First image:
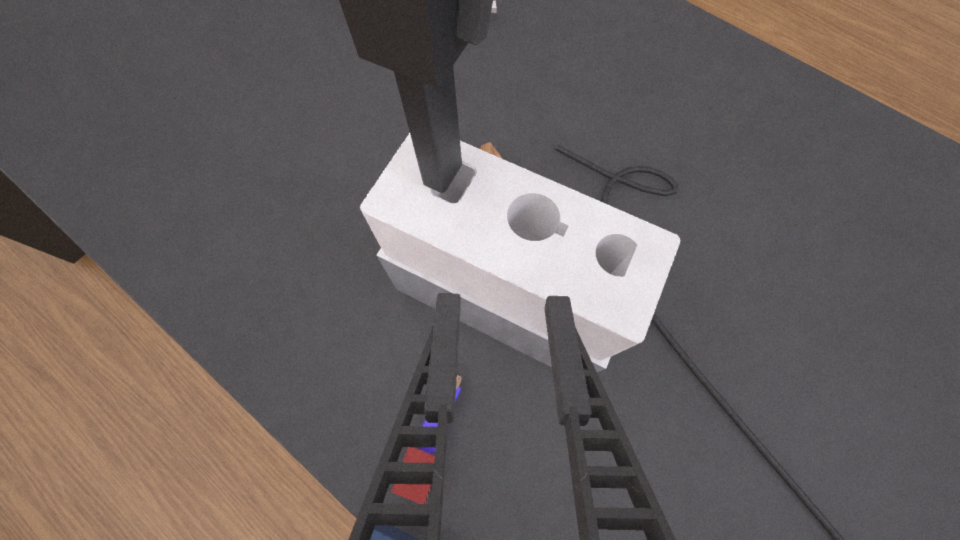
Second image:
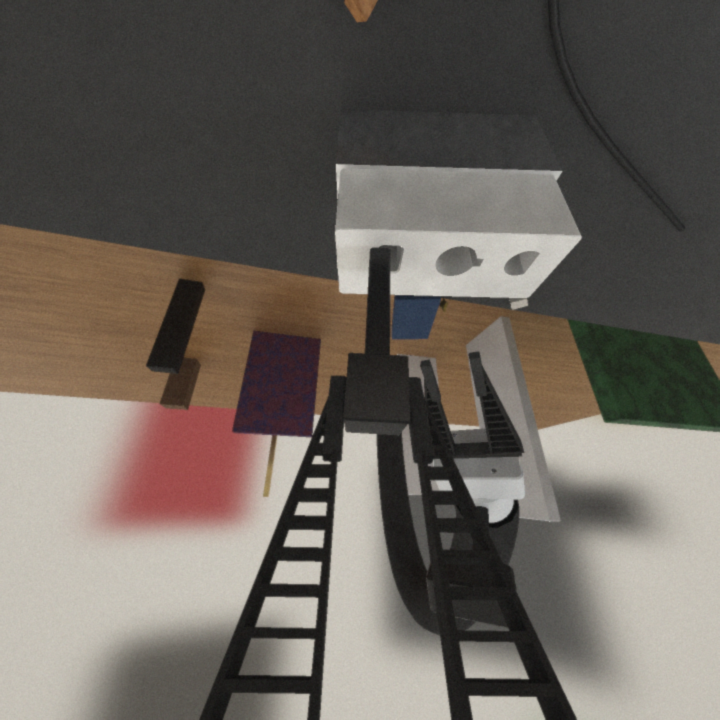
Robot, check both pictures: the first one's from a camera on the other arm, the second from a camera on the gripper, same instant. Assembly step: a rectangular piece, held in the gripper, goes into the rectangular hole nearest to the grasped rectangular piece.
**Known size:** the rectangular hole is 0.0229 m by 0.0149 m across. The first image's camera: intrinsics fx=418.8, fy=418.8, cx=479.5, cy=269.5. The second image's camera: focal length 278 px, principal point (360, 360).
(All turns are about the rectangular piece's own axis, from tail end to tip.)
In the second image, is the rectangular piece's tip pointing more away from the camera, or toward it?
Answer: away
